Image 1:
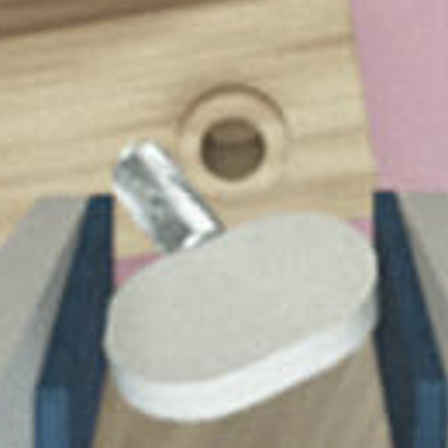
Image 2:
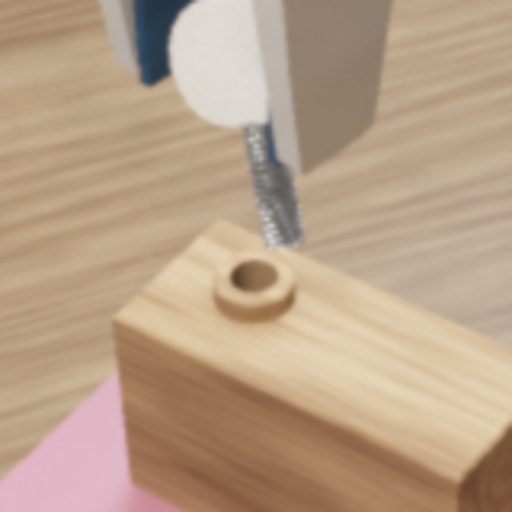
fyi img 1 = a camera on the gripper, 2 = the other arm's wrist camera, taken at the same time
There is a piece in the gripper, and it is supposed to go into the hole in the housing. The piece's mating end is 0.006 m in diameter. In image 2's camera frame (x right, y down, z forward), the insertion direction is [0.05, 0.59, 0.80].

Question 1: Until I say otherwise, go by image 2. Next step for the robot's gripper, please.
Swing the piece's rear end 9° right and 25° towards the camera, pivoting on its leading end. Shift the piece 0.004 m left and 0.008 m away from the camera. Then guide it straight in.
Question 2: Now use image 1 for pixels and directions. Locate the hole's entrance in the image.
(232, 149)
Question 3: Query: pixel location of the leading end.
(139, 168)
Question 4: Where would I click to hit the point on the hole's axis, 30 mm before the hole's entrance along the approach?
(229, 267)
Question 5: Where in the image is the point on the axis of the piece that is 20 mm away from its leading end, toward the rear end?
(221, 279)
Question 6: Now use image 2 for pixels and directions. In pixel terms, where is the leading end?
(285, 244)
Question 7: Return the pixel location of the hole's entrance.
(254, 276)
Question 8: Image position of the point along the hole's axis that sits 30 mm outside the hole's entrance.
(247, 97)
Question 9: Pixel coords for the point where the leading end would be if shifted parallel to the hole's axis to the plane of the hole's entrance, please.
(286, 313)
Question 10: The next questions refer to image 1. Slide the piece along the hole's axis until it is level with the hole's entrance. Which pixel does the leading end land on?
(148, 127)
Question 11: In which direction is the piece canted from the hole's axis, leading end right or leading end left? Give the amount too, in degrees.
Left, 25°
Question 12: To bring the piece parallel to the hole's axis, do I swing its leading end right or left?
Right
